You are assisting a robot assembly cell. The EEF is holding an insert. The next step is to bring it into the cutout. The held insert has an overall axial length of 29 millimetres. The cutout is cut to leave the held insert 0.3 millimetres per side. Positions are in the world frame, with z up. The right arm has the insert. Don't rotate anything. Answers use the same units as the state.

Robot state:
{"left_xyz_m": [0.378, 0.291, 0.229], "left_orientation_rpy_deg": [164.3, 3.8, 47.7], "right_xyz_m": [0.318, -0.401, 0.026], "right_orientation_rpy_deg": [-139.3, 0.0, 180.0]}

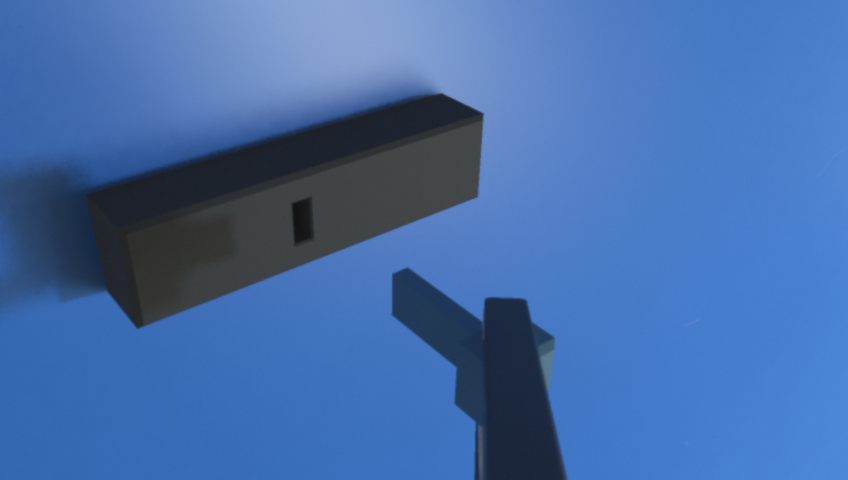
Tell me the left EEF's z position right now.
0.229

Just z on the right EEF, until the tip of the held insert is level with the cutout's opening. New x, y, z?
[0.318, -0.401, -0.002]
